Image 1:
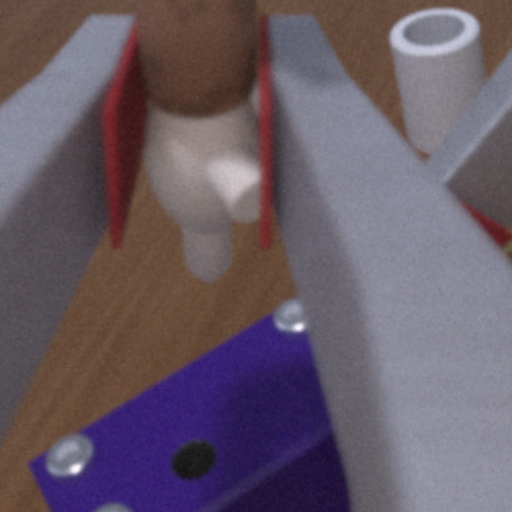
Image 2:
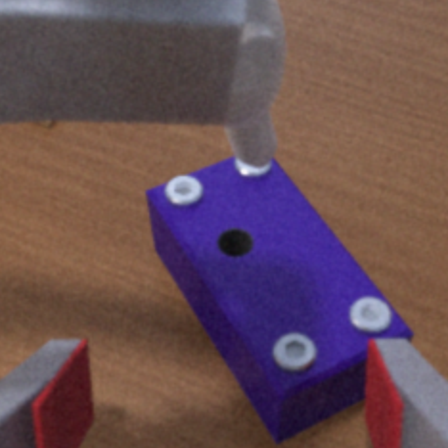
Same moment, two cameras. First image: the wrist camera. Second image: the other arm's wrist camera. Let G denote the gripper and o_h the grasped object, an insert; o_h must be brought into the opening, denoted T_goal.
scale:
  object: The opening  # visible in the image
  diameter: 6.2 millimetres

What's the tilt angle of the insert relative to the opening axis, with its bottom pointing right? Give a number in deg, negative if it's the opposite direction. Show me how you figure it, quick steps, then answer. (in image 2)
Bottom at [260, 161]
10 mm back along its center line: [245, 115]
If it were straight, that would be at [262, 101]
The difference has a component of 16.5 px left
At about 8.13 px/mm, that's 16.5 / 8.13 = 2.0 mm
Its top leans asin(2.0 / 10) = 12° that way, so its bottom points right
Final answer: +12
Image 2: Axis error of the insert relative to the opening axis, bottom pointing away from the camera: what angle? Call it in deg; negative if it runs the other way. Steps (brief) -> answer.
Bottom at [260, 161]
10 mm back along its center line: [245, 115]
If it were straight, that would be at [262, 101]
The difference has a component of 11.6 px toward the camera
At about 5.59 px/mm, that's 11.6 / 5.59 = 2.1 mm
Its top leans asin(2.1 / 10) = 12° that way, so its bottom points away from the camera
Final answer: +12
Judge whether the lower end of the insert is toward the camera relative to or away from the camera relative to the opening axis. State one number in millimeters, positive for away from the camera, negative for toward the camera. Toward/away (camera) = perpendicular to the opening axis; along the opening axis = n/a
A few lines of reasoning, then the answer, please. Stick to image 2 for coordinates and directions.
Image 2: bottom at [260, 161], opening at [235, 242]
Image 1: bottom at [209, 275], opening at [194, 459]
Let g be the gap along the axis, d the offset away from image 2's camera, and s the offset to the right in image 2
s ≈ 3.7 mm
In image 2 it looks 10.9 mm out along the axis: 0.63 g + 0.78 d - 0.02 s = 10.9
In image 1 it looks 9.8 mm across the axis (right is positive): -0.95 d + 0.32 s = 9.8
Solving: g = 28.6 mm, d = -9.1 mm
Final answer: -9.1
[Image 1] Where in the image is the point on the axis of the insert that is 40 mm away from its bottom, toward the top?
[197, 36]
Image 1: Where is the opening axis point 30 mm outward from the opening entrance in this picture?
[135, 300]
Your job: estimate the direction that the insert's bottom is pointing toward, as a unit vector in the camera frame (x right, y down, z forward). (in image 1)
[0.01, 0.77, 0.64]
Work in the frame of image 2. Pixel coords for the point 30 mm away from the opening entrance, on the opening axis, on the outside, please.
[234, 106]
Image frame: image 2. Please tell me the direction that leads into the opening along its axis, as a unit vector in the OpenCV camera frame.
[-0.02, 0.51, 0.86]
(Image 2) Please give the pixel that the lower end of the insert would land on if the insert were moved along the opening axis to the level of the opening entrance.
[255, 284]
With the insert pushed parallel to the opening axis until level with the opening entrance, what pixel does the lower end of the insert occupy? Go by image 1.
[257, 427]
